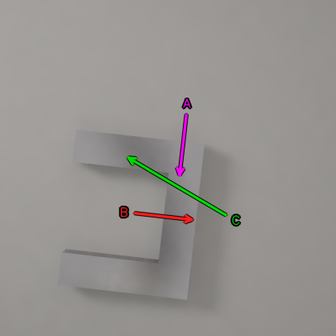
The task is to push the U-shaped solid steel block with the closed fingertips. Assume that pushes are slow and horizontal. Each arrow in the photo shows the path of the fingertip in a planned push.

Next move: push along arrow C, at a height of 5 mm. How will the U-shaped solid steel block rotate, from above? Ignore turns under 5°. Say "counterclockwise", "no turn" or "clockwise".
counterclockwise
